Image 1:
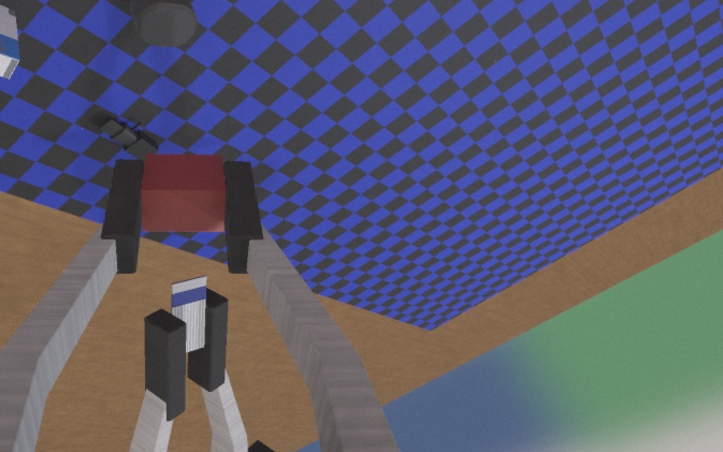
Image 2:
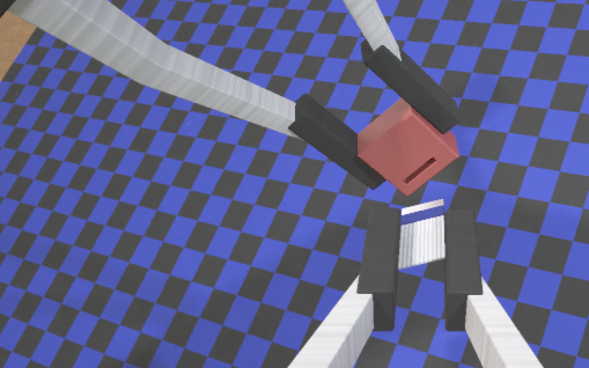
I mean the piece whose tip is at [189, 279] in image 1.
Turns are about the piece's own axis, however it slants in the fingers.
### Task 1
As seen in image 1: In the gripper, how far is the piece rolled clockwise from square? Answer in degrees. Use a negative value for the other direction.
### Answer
18

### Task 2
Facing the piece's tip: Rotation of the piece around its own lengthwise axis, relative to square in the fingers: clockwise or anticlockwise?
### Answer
clockwise

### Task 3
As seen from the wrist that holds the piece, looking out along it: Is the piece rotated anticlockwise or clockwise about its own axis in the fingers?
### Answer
anticlockwise
